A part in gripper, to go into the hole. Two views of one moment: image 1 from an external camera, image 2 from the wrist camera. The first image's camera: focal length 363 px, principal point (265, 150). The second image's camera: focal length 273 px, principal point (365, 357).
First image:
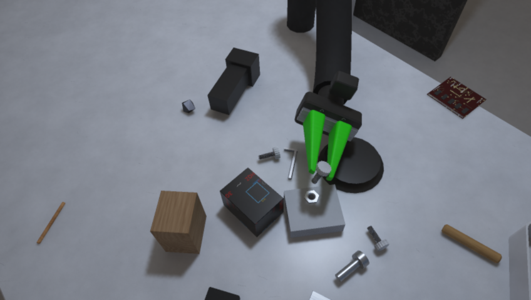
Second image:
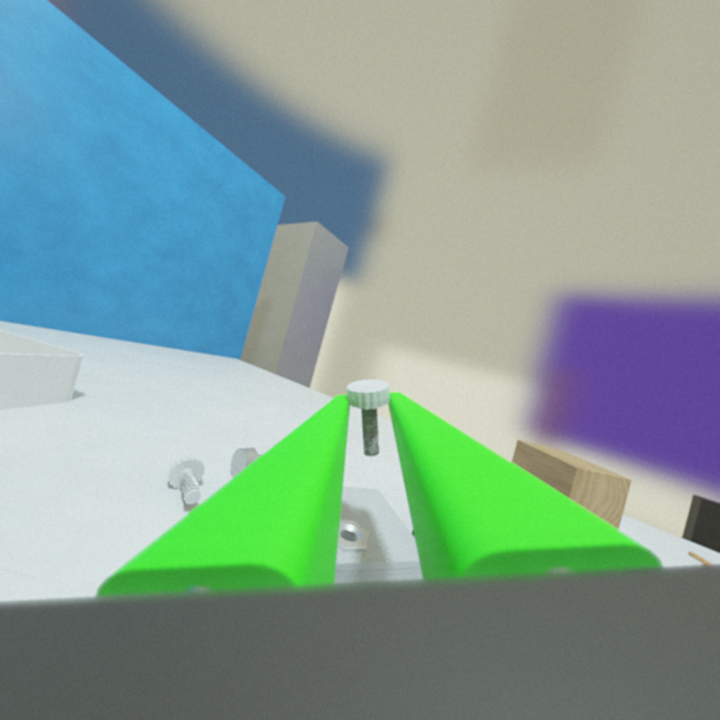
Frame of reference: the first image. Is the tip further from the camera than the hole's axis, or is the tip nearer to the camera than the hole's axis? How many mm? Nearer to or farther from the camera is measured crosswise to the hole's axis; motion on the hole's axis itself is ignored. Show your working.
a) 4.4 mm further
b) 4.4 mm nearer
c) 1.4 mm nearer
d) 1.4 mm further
The first image: tip at (313, 181), hole at (311, 196)
The second image: tip at (371, 453), hole at (349, 532)
Let g be the gap along the axis, d the offset away from the first image's camera, and s the offset to the right in the first image
s ≈ 0.1 mm
In the first image it looks 19.9 mm out along the axis: 0.47 g + 0.88 d = 19.9
In the second image it looks 33.1 mm out along the axis: 0.85 g - 0.52 d - 0.09 s = 33.1
Solving: g = 39.8 mm, d = 1.4 mm
Answer: d
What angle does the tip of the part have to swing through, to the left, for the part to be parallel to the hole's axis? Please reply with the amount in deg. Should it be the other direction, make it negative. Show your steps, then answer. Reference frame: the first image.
Tip at (313, 181)
30 mm back along its center line: (323, 168)
If it were straight, that would be at (315, 170)
The difference has a component of 7.6 px to the right
At about 0.79 px/mm, that's 7.6 / 0.79 = 9.6 mm
Its upper end leans asin(9.6 / 30) = 19° that way, so its tip points to the left
Answer: -19
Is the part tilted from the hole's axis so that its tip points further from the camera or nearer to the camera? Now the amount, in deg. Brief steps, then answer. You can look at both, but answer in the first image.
Tip at (313, 181)
30 mm back along its center line: (323, 168)
If it were straight, that would be at (315, 170)
The difference has a component of 3.6 px further from the camera
At about 0.66 px/mm, that's 3.6 / 0.66 = 5.5 mm
Its upper end leans asin(5.5 / 30) = 11° that way, so its tip points nearer to the camera
Answer: nearer, 11 deg
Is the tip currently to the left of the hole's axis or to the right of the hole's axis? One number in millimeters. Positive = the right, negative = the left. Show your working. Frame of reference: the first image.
Tip at (313, 181), hole at (311, 196)
Gap along the axis ≈ 39.8 mm
Pushed straight in, it lands at (311, 195)
Its miss has a component of 0.1 px to the right
Scale that way ≈ 0.71 px/mm
Offset = 0.1 / 0.71 = 0.1 mm
Answer: 0.1
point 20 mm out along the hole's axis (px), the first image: (312, 189)
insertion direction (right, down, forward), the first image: [0.03, 0.57, 0.82]
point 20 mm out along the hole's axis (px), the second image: (360, 492)
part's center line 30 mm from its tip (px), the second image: (368, 392)
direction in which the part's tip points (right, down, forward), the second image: [0.05, 0.98, 0.19]
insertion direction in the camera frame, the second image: [-0.26, 0.96, -0.01]
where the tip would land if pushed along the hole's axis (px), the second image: (349, 534)
